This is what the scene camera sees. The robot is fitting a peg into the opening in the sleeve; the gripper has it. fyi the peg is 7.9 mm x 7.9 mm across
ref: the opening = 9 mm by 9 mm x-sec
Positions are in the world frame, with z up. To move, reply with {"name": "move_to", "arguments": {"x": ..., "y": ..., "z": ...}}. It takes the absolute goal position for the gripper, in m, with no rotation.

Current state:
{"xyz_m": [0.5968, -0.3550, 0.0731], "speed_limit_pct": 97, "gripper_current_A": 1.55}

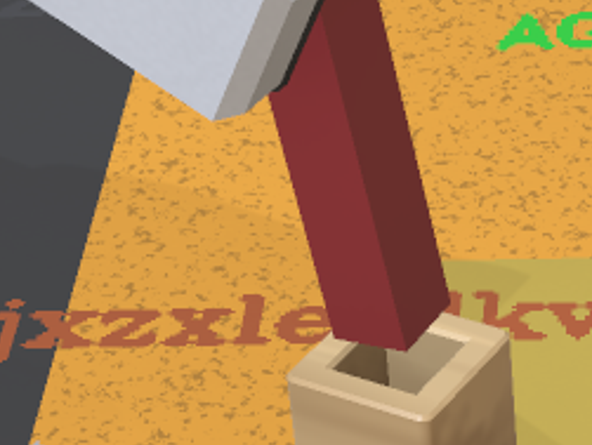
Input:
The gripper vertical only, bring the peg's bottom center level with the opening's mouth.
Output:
{"name": "move_to", "arguments": {"x": 0.5968, "y": -0.3550, "z": 0.0697}}
